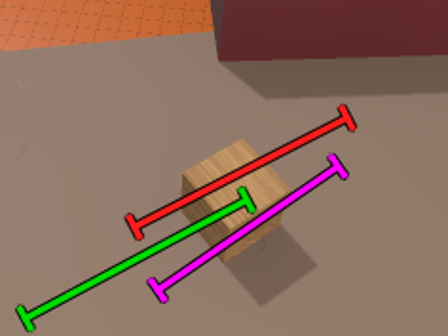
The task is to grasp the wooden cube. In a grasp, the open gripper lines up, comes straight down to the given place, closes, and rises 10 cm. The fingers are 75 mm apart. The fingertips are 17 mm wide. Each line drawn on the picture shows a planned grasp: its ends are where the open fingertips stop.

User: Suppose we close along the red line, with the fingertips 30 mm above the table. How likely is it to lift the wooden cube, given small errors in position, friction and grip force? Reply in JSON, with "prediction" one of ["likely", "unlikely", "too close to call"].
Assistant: {"prediction": "unlikely"}
